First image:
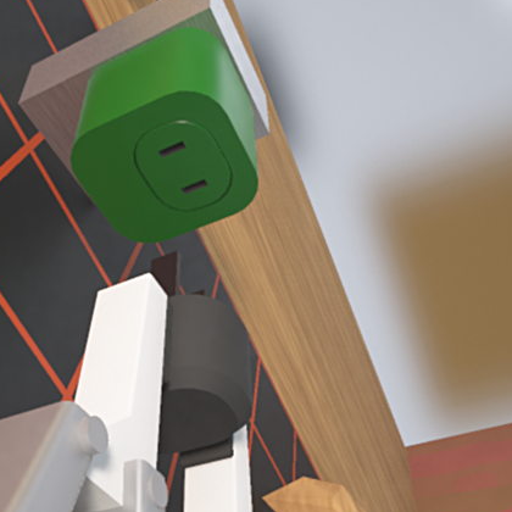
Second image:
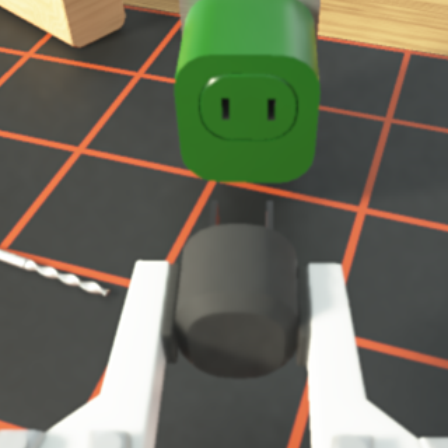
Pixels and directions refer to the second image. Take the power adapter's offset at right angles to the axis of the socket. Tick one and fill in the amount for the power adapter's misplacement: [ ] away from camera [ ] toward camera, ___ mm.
Toward camera, 0.6 mm
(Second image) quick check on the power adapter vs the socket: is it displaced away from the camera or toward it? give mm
toward the camera, 0.6 mm
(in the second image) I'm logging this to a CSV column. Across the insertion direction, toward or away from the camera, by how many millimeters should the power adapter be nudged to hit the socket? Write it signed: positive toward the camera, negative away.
-0.6
